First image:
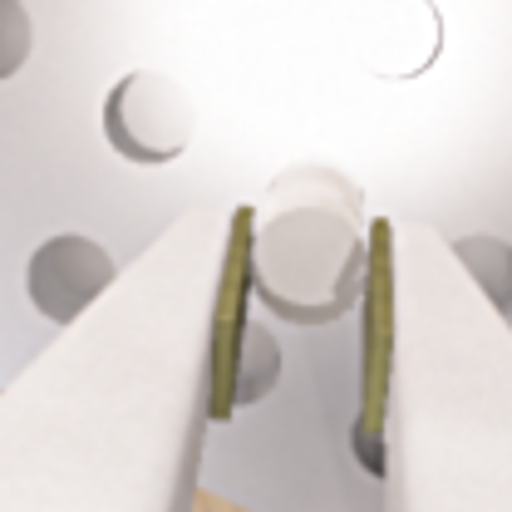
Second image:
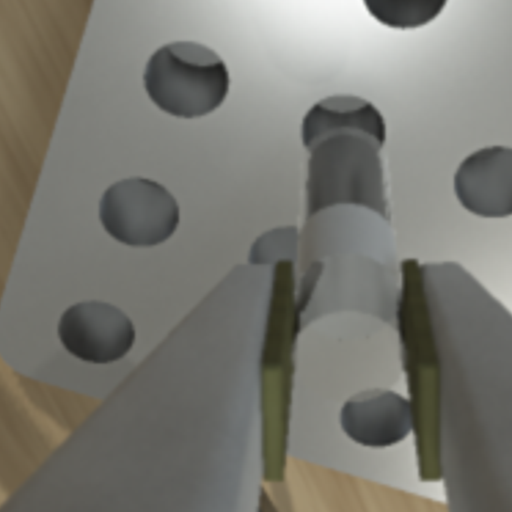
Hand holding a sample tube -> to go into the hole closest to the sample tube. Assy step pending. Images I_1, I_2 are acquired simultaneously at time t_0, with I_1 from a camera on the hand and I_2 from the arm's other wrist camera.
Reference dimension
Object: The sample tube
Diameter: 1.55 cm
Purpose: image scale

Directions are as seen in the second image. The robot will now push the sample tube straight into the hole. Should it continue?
Yes. It's lined up and straight, so guide it straight in.
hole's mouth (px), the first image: (315, 200)
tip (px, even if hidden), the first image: (313, 210)
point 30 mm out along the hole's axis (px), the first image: (313, 228)
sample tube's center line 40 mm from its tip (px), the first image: (309, 253)
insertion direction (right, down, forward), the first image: [-0.06, -0.05, 1.00]
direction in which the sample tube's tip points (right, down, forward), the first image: [-0.06, -0.05, 1.00]
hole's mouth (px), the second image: (343, 132)
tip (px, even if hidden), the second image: (344, 161)
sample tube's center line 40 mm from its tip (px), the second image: (348, 309)
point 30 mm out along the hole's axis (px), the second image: (345, 224)
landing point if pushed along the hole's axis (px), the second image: (344, 131)
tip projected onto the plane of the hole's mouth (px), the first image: (314, 201)
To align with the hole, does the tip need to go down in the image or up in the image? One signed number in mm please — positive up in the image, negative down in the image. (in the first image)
0.1
